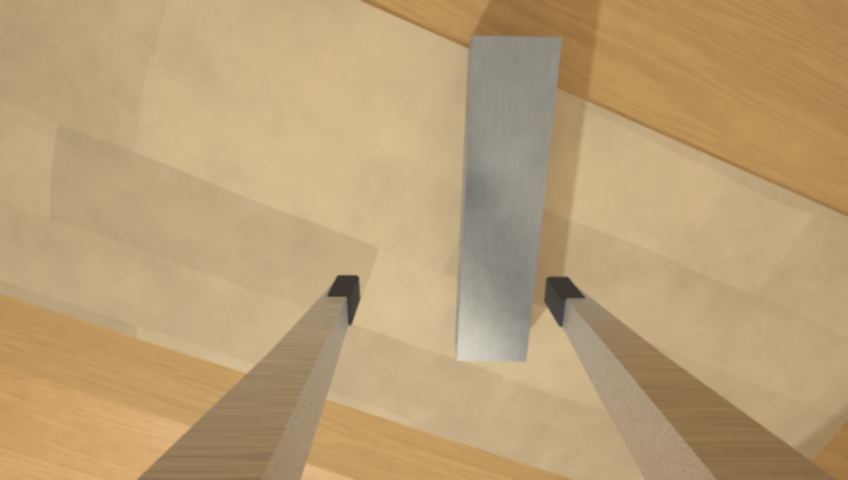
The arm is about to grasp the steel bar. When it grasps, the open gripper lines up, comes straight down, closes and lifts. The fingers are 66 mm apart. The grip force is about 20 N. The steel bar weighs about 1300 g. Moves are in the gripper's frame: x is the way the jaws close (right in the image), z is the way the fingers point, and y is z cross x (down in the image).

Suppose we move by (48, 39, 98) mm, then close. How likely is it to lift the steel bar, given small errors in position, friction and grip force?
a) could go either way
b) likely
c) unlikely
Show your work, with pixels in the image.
Open fingertips: (465, 278) and (573, 279)
Their height above the table: 12 mm
Way in: a finger hits the steel bar at (460, 277).
Answer: c

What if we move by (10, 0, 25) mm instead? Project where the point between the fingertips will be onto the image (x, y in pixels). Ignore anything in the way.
(473, 263)

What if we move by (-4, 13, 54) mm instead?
(437, 267)
